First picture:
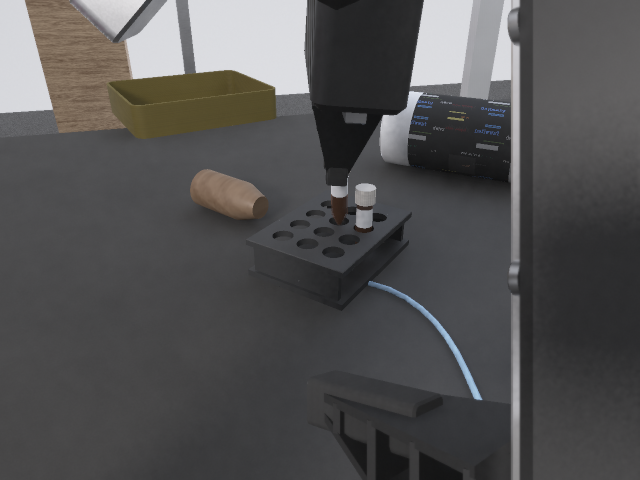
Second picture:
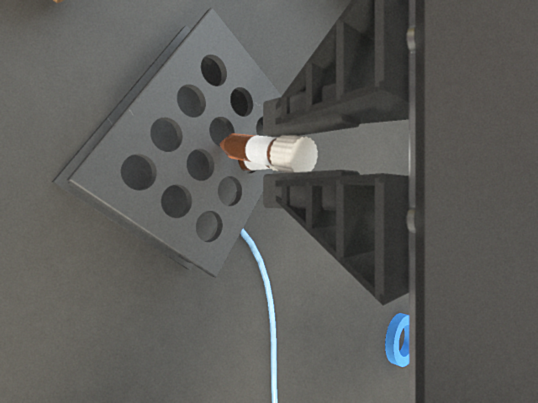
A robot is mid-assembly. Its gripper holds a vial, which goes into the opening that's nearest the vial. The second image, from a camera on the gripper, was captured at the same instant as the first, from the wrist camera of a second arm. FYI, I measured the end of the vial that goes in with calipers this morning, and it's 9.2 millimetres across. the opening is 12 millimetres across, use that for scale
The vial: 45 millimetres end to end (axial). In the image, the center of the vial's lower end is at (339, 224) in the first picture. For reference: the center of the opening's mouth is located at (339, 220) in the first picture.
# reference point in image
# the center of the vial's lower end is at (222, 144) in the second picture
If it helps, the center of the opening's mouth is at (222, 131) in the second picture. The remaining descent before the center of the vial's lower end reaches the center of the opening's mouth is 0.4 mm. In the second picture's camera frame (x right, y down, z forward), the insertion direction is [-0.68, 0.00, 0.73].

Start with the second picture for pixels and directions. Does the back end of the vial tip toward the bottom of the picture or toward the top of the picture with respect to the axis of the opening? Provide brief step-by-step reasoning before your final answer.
Tip at (222, 144)
30 mm back along its center line: (271, 151)
If it were straight, that would be at (275, 134)
The difference has a component of 15.8 px toward the bottom of the picture
At about 3.09 px/mm, that's 15.8 / 3.09 = 5.1 mm
Its back end leans asin(5.1 / 30) = 10° that way, so its tip points toward the top of the picture
Answer: down
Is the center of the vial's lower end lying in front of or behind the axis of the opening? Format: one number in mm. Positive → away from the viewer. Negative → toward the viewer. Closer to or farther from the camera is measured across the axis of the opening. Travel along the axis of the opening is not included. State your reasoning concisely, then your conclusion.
The second picture: tip at (222, 144), opening at (222, 131)
The first picture: tip at (339, 224), opening at (339, 220)
Let g be the gap along the axis, d the offset away from the second picture's camera, and s the offset downward in the second picture
s ≈ 4.7 mm
In the second picture it looks -1.2 mm out along the axis: 0.59 g + 0.81 d - 0.02 s = -1.2
In the first picture it looks -1.9 mm out along the axis: 0.89 g + 0.16 d - 0.42 s = -1.9
Solving: g = 0.4 mm, d = -1.6 mm
Answer: -1.6
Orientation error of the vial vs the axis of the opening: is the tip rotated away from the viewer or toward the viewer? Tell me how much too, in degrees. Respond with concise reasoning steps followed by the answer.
If it were straight, the vial would be seen about 36° from end-on
It's seen about 32° from end-on
Its back end leans 36 - 32 = 4° toward the viewer, so its tip points away from the viewer
Answer: away, 4 deg
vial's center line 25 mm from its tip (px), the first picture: (339, 188)
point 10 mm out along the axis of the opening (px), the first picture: (339, 205)
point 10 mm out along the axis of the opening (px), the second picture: (238, 128)
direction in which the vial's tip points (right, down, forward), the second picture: [-0.64, -0.19, 0.74]
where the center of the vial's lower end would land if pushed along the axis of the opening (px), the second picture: (221, 144)
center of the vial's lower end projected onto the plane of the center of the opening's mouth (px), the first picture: (339, 224)
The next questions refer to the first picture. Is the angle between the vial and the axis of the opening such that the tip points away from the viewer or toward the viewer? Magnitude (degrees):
away, 11 deg
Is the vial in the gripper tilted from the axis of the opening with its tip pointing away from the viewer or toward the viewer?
away
